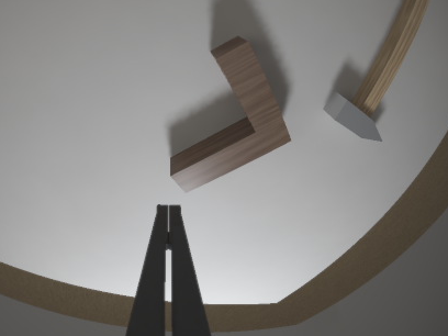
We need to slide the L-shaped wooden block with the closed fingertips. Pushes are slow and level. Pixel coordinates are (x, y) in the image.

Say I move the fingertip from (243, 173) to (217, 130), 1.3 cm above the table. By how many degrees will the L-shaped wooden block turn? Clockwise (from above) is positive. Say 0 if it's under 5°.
25

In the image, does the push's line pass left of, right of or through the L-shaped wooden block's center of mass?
Left of it

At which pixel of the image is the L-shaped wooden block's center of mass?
(235, 126)
